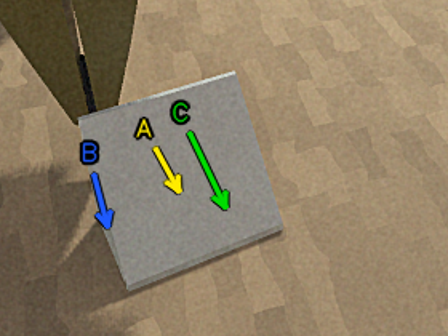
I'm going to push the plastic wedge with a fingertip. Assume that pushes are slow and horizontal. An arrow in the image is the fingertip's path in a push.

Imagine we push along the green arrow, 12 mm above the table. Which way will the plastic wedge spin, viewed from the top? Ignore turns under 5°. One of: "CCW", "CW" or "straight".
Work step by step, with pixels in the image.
The push goes from [189, 133] to [225, 206].
In the image, it goes mostly down.
The center of mass is at [180, 180]. Projected to the push's height, it's at [182, 190].
The push's line passes right of the center of mass.
Pushing down, right of the center of mass, turns it clockwise.
Answer: CW
